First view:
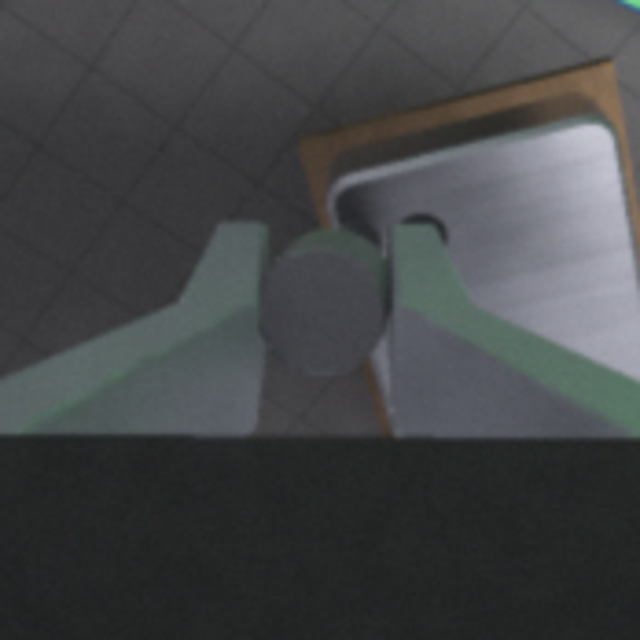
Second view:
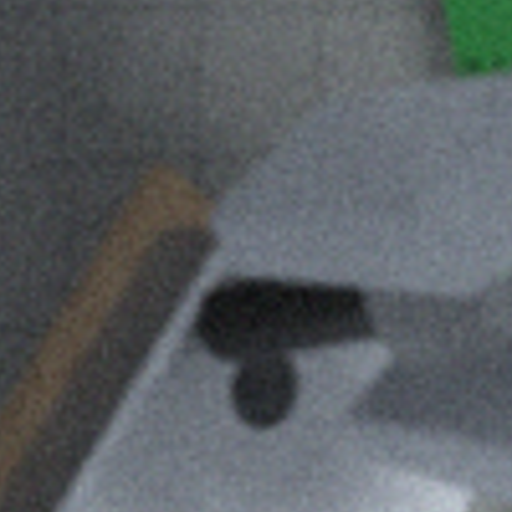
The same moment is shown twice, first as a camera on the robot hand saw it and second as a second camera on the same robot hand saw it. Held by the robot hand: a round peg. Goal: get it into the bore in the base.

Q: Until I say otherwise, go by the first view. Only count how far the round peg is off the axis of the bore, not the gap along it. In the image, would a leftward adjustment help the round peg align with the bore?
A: No
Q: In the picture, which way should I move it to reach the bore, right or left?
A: right
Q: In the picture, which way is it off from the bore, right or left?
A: left
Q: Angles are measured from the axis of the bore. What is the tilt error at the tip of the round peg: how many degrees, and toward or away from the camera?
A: 13° away from the camera
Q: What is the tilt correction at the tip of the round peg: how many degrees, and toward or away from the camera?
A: 13° toward the camera
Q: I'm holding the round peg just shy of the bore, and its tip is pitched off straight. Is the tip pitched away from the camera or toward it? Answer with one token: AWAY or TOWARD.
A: AWAY
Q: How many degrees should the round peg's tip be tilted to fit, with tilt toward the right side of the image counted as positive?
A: -6°
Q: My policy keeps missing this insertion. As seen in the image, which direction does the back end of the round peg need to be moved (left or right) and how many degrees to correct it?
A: Right, 6 degrees
